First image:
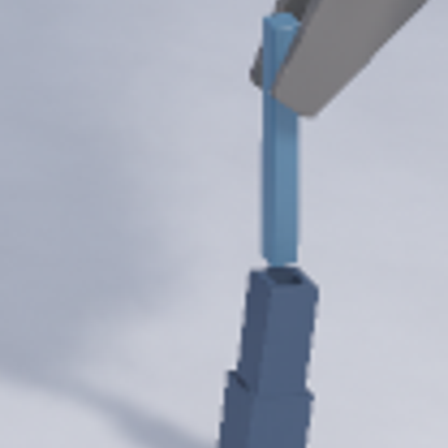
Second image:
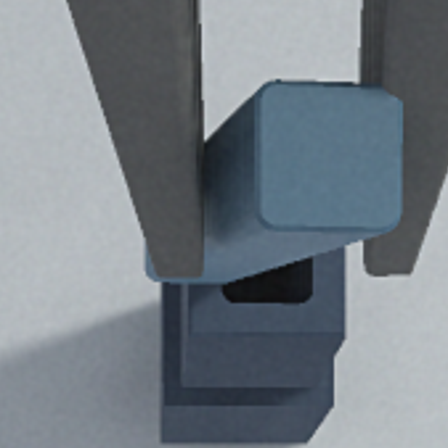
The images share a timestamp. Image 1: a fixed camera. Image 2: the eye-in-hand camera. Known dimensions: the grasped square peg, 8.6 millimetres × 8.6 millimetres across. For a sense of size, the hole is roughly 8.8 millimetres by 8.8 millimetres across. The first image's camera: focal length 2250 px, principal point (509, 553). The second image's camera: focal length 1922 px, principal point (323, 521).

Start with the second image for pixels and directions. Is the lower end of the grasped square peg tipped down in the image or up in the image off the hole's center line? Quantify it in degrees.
9 deg up

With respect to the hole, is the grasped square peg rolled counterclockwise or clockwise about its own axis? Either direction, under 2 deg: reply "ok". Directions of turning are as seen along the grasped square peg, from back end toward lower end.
ok

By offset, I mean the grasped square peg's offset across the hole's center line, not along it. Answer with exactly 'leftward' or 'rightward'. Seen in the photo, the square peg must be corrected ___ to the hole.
rightward

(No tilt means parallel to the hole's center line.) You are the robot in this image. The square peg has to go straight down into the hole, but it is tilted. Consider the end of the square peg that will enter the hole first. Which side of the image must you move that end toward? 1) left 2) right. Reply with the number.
2

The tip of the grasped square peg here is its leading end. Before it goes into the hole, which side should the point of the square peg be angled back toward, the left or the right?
It should be angled back toward the right.

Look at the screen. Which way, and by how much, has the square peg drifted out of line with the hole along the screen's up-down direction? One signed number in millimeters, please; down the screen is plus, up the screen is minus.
-1.3 mm
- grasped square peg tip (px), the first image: (279, 259)
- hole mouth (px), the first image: (284, 277)
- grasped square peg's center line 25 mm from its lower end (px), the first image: (280, 181)
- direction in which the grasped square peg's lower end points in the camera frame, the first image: [-0.07, 0.80, 0.60]
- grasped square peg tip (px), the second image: (190, 237)
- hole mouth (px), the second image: (267, 258)
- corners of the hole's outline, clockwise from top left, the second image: (220, 213), (312, 214), (313, 303), (221, 303)
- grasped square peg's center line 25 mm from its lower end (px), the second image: (223, 218)
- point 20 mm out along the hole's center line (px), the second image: (282, 207)
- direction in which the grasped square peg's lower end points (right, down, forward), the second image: [-0.18, -0.08, 0.98]
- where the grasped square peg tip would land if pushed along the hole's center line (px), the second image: (189, 243)
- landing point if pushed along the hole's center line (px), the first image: (278, 267)

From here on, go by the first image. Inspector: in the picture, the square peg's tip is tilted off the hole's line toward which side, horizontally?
Right

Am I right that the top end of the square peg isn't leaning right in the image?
Yes

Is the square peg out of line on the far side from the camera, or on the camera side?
On the far side from the camera, 7.2 mm.
